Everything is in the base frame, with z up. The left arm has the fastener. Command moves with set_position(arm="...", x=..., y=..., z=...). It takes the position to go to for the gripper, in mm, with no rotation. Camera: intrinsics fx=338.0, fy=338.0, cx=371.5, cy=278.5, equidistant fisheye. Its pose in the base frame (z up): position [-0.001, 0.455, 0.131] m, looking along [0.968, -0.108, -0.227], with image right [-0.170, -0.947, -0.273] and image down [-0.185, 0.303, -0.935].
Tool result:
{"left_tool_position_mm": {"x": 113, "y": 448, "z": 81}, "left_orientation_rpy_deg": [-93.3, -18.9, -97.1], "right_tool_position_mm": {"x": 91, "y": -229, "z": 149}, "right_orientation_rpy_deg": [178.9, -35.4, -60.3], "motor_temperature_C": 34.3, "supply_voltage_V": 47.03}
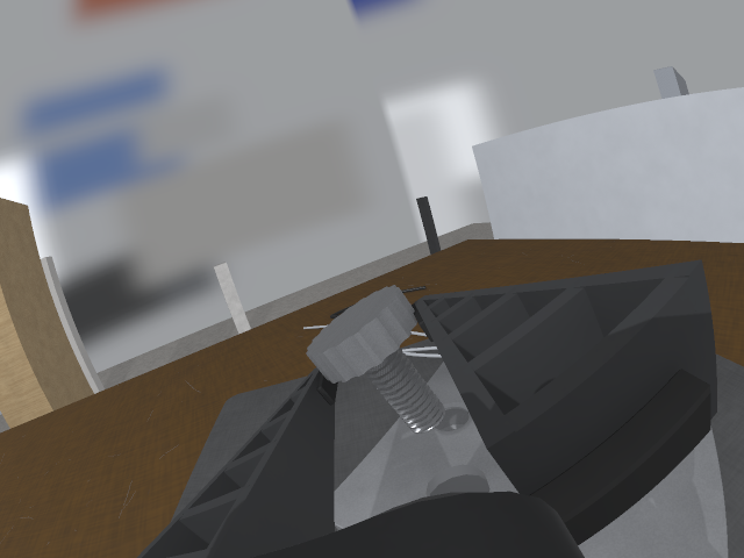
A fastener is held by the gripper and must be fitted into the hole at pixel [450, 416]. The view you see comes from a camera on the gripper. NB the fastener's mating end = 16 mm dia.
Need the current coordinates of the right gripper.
{"x": 91, "y": -229, "z": 149}

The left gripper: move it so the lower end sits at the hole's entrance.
set_position(arm="left", x=131, y=435, z=63)

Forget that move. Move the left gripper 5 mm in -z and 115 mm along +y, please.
set_position(arm="left", x=113, y=563, z=76)
